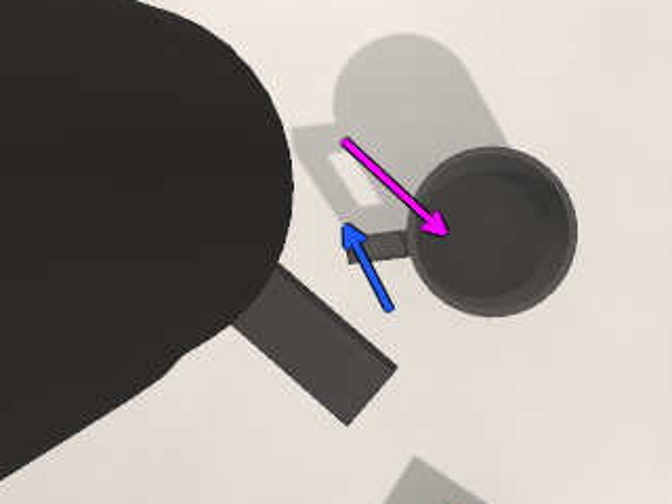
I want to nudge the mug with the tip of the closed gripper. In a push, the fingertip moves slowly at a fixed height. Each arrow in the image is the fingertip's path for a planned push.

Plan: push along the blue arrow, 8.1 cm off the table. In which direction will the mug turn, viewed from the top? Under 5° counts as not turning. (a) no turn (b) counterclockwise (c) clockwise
c
